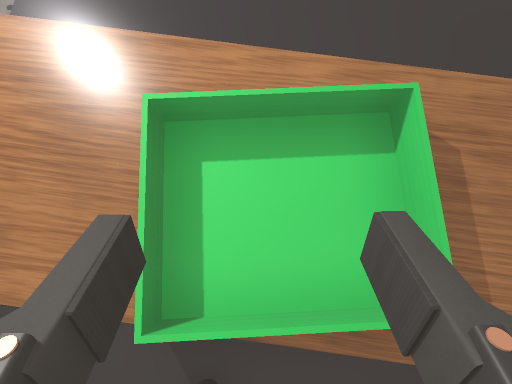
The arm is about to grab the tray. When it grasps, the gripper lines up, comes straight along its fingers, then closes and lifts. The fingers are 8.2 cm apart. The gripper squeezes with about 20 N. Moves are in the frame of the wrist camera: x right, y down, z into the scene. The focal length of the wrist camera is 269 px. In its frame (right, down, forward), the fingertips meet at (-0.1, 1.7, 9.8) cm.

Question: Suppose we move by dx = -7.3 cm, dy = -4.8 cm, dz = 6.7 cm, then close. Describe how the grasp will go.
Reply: The fingers miss it, and close on air.

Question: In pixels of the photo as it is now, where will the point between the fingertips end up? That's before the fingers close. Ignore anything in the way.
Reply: (134, 139)

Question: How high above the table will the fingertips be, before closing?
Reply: 5.0 cm
